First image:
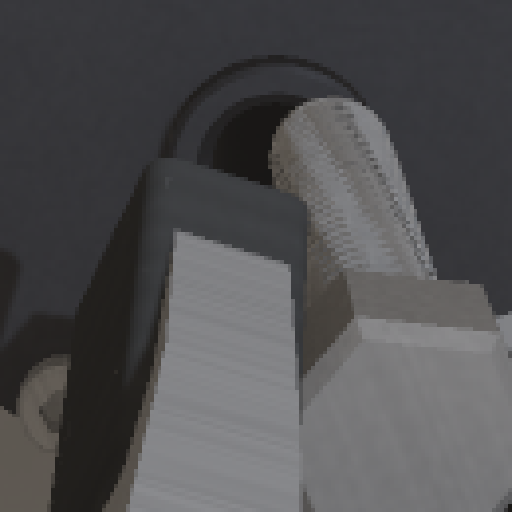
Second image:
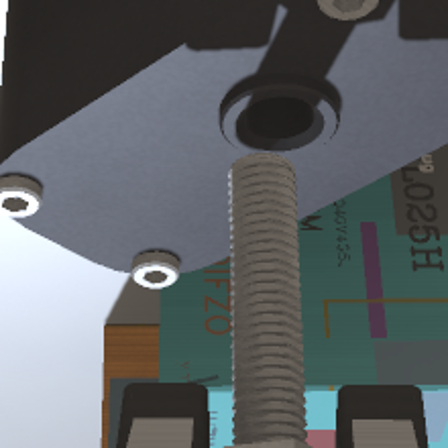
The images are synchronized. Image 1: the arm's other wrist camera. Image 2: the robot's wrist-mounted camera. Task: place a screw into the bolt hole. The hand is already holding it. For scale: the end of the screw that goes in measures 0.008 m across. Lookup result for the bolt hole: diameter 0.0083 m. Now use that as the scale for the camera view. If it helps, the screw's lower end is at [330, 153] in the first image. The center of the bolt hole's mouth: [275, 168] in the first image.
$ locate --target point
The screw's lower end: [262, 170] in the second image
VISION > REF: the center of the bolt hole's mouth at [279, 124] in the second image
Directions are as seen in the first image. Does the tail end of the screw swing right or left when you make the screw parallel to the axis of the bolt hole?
Left

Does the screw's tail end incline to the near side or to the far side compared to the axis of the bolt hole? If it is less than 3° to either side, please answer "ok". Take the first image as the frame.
ok

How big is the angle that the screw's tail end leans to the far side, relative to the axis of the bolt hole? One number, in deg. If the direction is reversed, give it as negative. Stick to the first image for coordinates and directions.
-1

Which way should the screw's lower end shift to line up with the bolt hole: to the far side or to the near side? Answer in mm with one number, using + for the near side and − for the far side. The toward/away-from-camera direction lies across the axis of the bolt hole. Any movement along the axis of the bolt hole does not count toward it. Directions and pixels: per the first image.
-2.0

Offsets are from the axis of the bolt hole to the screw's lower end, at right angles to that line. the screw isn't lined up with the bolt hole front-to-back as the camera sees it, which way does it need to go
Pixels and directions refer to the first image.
back, away from the camera
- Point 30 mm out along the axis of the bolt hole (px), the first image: [299, 365]
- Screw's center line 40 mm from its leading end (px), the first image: [399, 415]
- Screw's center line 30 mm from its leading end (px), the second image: [269, 405]
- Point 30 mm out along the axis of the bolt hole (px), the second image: [292, 351]
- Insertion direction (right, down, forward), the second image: [-0.04, -0.83, 0.56]
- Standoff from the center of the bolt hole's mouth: 3.9 mm
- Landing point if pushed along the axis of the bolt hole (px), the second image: [260, 143]
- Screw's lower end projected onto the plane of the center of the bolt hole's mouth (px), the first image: [326, 132]
